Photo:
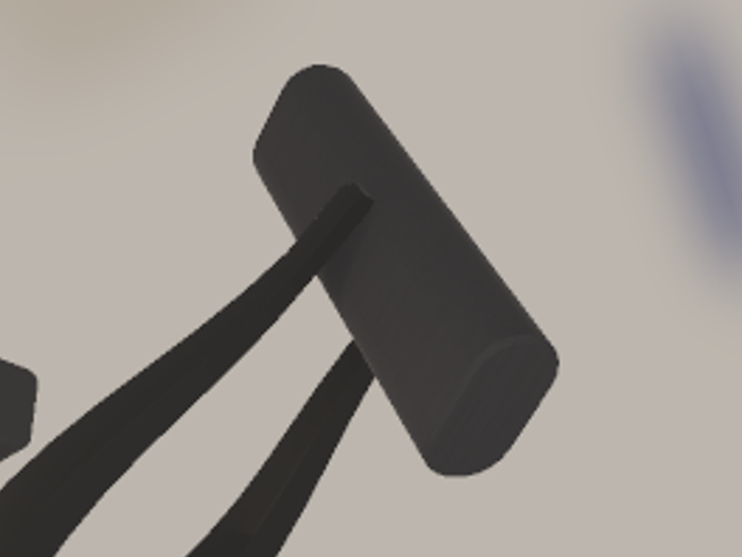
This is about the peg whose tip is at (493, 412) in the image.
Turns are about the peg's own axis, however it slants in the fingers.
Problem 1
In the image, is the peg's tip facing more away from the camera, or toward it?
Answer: Toward

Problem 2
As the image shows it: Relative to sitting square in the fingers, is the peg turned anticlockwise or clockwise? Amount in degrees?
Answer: Anticlockwise, 12.9°
